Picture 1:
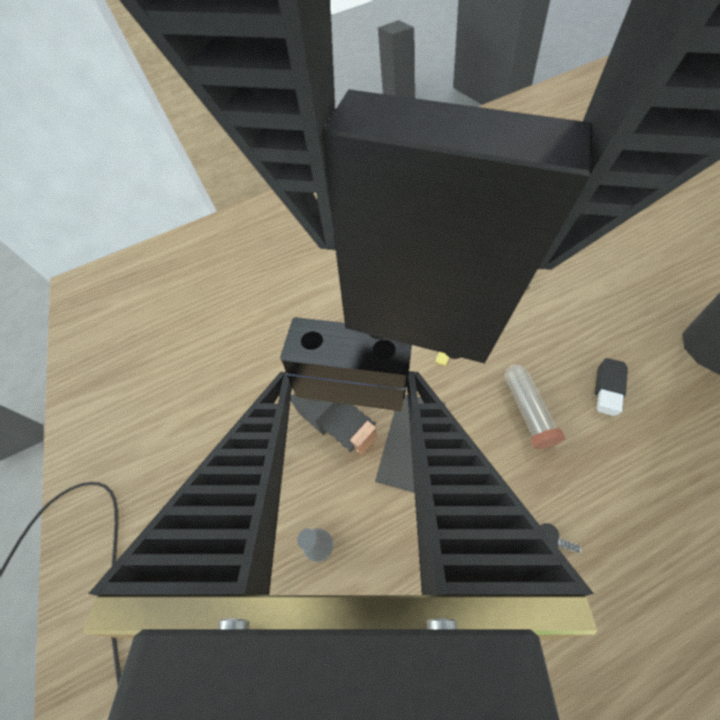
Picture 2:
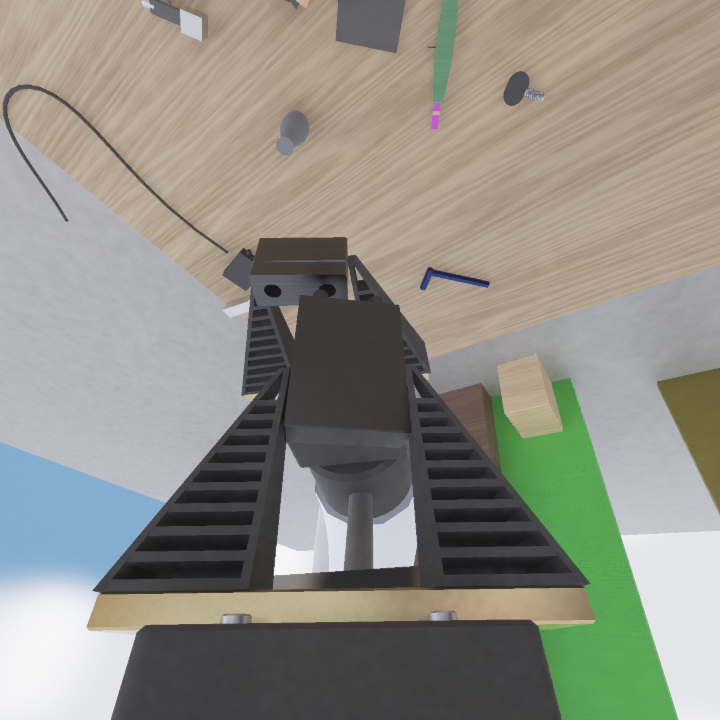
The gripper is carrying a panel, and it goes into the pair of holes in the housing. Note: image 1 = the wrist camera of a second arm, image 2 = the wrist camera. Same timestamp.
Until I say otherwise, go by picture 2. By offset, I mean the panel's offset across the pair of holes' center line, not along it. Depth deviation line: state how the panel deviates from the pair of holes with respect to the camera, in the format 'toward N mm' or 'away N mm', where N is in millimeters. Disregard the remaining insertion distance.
toward 3.2 mm
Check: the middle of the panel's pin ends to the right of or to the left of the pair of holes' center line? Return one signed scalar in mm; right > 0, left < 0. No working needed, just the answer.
17.9
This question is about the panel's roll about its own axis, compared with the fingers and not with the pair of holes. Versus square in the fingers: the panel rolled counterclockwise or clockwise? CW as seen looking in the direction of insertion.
Clockwise
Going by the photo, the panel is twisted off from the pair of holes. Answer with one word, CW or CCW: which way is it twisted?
CW
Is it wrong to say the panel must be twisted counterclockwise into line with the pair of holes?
No
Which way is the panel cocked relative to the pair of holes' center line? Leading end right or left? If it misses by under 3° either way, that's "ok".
ok
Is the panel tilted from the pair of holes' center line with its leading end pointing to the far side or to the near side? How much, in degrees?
Near side, 3°
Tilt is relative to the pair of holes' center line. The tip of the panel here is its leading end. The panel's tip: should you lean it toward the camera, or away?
away
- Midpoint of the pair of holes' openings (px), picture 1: (347, 344)
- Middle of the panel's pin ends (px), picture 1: (415, 341)
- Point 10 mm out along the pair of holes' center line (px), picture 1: (345, 322)
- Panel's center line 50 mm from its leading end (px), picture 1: (449, 159)
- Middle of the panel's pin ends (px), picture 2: (348, 297)
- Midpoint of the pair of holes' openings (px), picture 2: (300, 290)
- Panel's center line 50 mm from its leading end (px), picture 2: (347, 422)
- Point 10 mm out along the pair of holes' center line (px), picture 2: (297, 309)
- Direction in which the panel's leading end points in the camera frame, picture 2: [-0.01, -0.81, 0.58]
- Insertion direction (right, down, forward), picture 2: [-0.01, -0.78, 0.63]
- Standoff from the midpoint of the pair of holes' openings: 4.5 mm
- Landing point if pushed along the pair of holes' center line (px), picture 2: (348, 289)
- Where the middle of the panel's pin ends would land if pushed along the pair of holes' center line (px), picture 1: (413, 350)
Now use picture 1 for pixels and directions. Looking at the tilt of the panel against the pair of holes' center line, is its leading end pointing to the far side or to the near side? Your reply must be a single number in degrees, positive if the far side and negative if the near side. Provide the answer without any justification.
3
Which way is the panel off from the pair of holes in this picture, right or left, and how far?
Right, 18.1 mm
